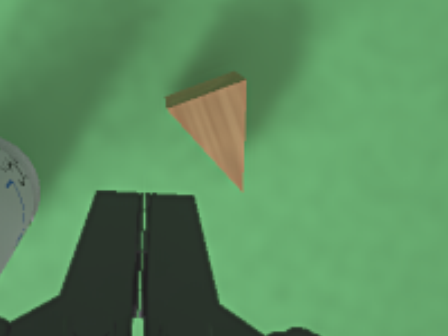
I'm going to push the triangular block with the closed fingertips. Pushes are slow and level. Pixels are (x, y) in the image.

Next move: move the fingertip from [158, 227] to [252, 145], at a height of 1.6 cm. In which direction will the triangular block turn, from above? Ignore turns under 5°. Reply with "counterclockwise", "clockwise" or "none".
counterclockwise
